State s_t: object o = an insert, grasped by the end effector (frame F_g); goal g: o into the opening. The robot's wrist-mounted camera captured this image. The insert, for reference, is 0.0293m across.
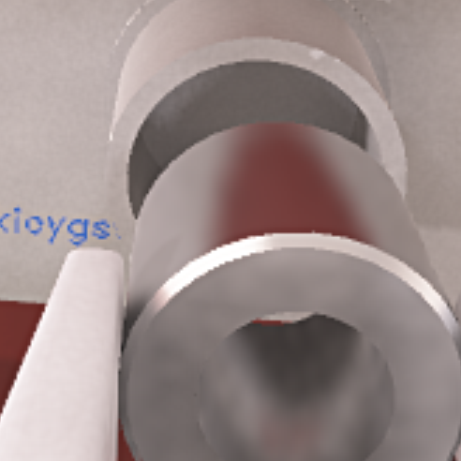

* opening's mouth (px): (255, 181)
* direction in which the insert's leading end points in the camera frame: [0.02, -0.26, 0.96]
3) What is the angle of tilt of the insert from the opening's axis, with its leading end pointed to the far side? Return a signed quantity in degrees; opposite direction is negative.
3
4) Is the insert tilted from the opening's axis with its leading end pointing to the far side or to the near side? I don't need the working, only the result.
far side
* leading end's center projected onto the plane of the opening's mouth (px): (263, 181)
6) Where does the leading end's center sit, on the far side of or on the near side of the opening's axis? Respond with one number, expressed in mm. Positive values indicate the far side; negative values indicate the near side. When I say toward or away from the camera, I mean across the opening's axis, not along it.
0.1
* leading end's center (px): (273, 254)
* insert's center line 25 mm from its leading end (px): (293, 390)
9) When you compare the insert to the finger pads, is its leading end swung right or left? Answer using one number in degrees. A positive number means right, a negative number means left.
0
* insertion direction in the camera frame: [0.02, -0.30, 0.95]
